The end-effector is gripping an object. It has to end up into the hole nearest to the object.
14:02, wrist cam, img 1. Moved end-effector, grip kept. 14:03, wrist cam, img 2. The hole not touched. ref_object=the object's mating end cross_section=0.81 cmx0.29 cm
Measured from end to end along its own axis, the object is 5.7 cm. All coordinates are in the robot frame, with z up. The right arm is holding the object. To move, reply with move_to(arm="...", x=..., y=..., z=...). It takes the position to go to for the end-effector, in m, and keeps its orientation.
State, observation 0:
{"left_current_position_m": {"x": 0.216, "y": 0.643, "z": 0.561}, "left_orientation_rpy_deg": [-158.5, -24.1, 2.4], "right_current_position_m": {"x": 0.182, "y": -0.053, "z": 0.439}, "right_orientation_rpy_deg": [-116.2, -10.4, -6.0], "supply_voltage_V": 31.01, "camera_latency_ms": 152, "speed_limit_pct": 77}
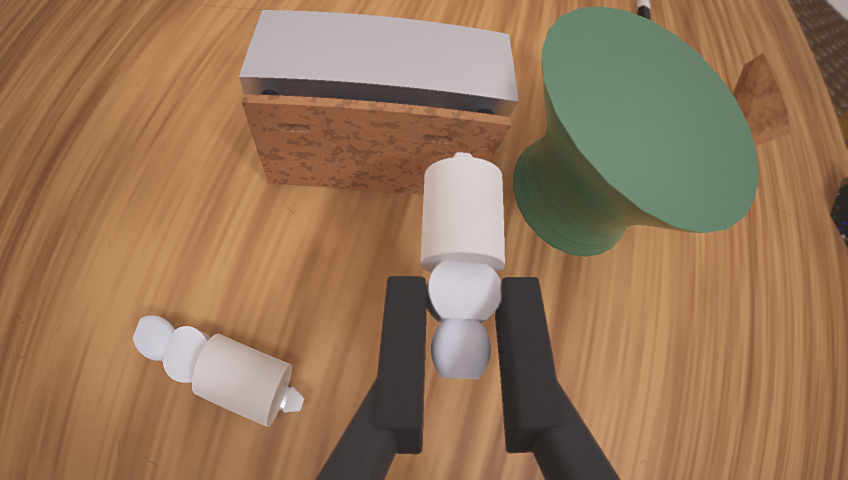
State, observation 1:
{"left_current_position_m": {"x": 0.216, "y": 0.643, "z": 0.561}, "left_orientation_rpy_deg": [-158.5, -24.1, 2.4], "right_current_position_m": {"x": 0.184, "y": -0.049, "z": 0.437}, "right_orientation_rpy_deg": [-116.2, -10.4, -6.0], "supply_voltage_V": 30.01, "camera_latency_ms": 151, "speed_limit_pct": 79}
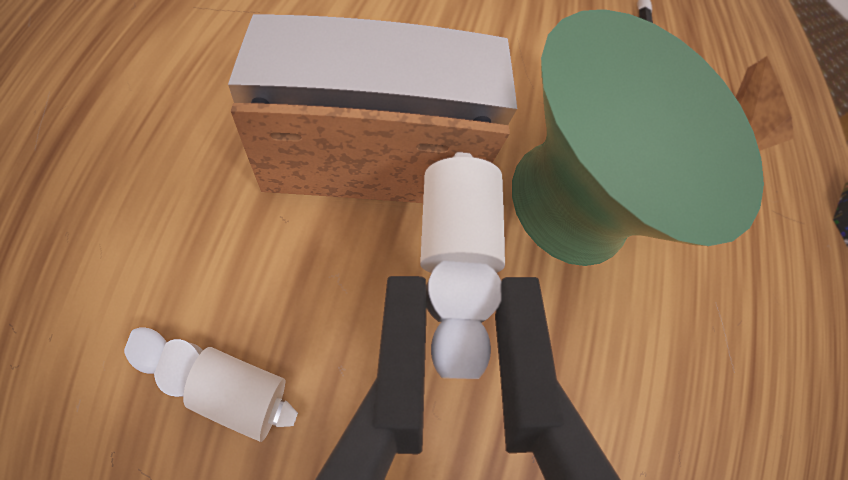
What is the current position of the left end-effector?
{"x": 0.216, "y": 0.643, "z": 0.561}
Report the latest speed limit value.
79%
